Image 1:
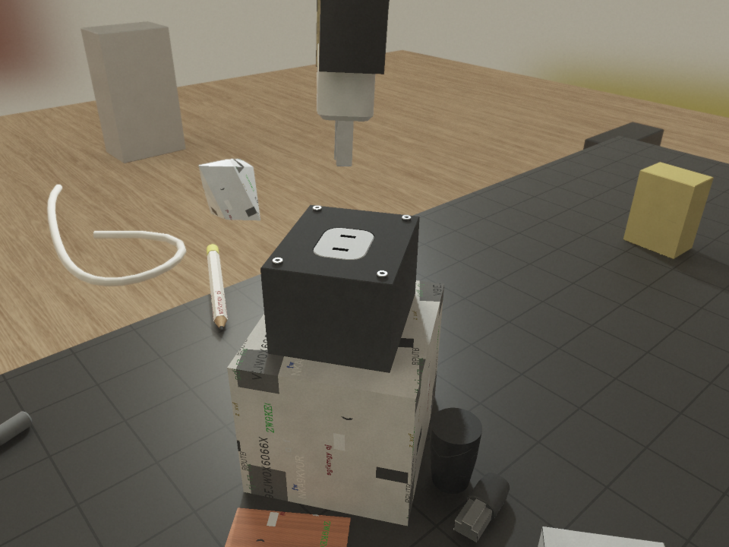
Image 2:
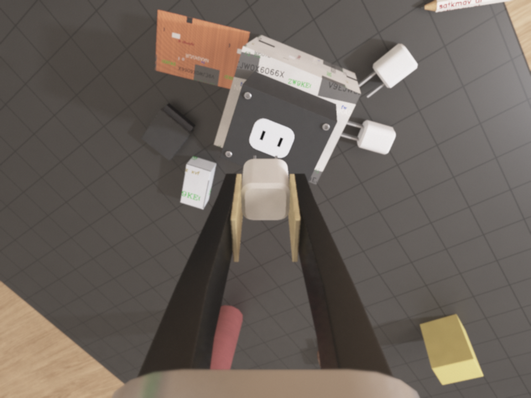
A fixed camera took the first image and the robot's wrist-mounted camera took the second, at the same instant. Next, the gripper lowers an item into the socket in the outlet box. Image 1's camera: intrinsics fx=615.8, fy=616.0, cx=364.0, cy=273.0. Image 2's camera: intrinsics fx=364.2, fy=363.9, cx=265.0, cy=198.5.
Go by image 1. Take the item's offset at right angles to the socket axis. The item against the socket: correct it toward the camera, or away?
toward the camera

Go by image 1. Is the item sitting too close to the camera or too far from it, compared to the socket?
Too far

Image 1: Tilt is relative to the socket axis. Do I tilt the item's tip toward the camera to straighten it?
No.

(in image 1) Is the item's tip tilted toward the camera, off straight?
Yes.

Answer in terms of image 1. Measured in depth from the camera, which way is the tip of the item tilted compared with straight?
Toward the camera

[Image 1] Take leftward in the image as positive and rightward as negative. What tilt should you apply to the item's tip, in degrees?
-3°
